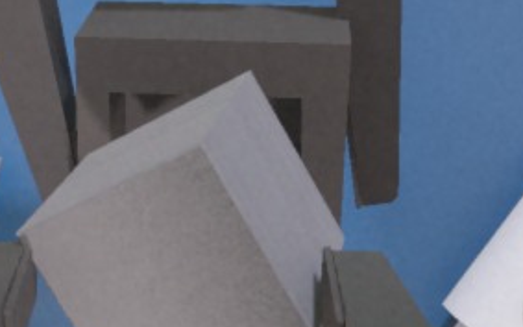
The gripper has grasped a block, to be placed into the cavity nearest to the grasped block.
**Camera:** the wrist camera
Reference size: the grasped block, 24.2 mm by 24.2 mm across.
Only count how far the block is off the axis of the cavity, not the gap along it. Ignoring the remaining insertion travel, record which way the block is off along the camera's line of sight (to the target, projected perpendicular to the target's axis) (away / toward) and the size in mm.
Toward, 3.8 mm

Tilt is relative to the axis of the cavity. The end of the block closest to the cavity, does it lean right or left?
It leans right.

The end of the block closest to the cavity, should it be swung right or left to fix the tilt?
It should be swung left.

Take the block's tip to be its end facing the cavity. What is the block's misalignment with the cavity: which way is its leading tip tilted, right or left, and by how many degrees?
Right, 8.0 degrees

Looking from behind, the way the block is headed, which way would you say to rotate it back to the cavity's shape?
Clockwise.

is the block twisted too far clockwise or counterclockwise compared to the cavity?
counterclockwise

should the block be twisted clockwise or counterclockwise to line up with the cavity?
clockwise

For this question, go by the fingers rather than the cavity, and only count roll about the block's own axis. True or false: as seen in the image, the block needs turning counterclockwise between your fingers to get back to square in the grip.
False

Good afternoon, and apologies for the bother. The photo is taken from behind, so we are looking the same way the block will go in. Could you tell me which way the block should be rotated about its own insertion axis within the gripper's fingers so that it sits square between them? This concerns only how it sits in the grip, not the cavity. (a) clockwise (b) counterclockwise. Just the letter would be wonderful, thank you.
a

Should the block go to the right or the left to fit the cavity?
It should go to the left.

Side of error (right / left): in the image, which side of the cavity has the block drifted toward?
Right
